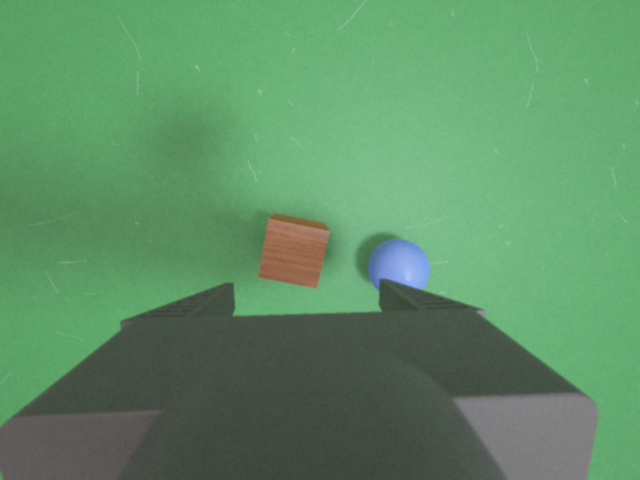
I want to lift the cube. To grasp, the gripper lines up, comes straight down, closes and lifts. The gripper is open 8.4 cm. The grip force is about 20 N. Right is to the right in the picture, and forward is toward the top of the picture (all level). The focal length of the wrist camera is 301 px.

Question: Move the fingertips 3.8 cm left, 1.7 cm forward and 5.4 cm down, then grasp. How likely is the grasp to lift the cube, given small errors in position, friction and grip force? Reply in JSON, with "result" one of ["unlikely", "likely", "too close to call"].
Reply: {"result": "unlikely"}

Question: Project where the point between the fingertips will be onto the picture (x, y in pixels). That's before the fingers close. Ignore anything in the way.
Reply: (256, 246)

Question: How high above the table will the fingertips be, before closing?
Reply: 2.4 cm
